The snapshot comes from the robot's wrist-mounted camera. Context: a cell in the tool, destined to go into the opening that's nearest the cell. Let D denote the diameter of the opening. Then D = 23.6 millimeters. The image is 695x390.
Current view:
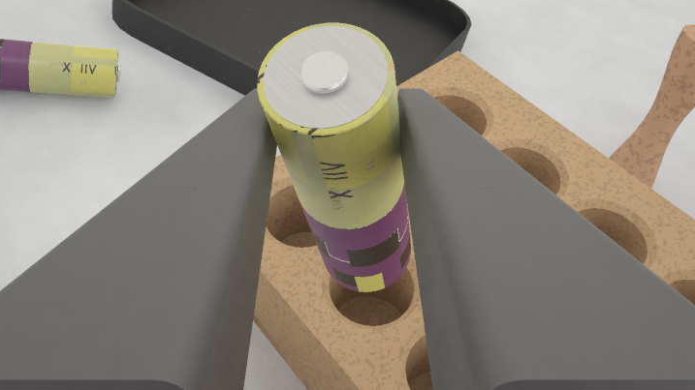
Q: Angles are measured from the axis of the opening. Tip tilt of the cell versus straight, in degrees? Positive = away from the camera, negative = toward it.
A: +11°
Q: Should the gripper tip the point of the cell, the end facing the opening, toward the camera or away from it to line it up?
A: Toward the camera
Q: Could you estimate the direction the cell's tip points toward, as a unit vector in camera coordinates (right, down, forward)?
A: [0.12, 0.52, 0.84]
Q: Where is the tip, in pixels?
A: [366, 249]
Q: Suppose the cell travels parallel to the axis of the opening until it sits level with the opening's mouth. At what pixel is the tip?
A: [363, 308]
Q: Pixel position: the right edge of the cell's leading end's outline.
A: [411, 250]
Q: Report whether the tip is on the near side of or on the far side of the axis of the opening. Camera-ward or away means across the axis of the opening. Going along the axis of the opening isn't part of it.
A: Near side
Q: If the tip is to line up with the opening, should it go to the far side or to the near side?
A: Far side
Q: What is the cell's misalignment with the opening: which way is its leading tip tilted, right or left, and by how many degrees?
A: Right, 6 degrees
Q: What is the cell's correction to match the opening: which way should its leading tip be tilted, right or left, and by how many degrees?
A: Left, 6 degrees
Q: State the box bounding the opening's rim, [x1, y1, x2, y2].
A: [328, 246, 414, 322]
